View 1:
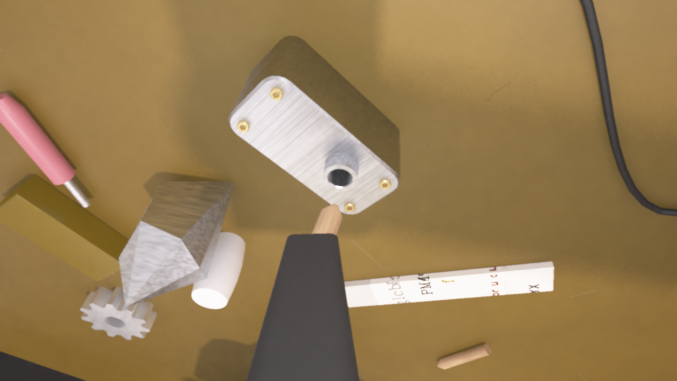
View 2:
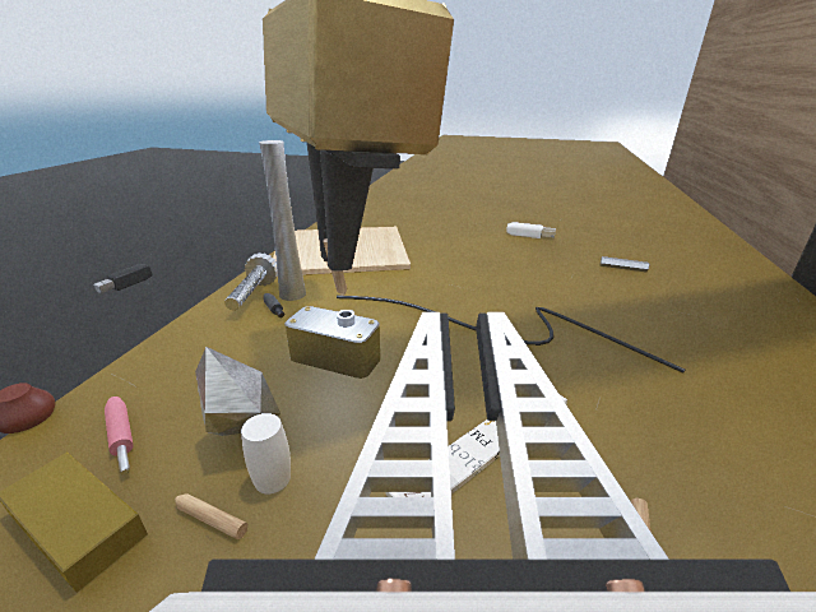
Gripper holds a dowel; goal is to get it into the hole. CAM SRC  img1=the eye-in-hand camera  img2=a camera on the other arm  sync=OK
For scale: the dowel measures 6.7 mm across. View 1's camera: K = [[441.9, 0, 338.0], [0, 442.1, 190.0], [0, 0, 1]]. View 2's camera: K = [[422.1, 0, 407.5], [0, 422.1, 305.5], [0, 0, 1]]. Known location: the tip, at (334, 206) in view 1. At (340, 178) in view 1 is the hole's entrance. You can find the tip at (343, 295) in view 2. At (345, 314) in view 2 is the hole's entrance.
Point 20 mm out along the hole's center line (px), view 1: (333, 223)
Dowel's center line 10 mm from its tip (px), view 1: (325, 230)
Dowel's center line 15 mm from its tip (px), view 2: (337, 274)
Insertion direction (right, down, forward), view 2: [-0.01, 0.88, 0.48]
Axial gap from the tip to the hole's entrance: 13.5 mm
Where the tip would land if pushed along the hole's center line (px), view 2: (344, 313)
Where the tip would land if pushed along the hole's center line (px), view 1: (339, 177)
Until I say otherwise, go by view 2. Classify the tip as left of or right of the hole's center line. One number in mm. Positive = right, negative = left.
-0.4
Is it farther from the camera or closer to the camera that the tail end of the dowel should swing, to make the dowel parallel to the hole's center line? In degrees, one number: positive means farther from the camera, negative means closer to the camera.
2
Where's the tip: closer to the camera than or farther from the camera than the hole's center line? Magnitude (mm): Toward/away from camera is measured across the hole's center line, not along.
Farther, 0.6 mm
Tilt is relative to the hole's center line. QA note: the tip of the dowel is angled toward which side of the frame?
Right
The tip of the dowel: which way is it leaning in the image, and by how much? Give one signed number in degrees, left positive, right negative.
-9°
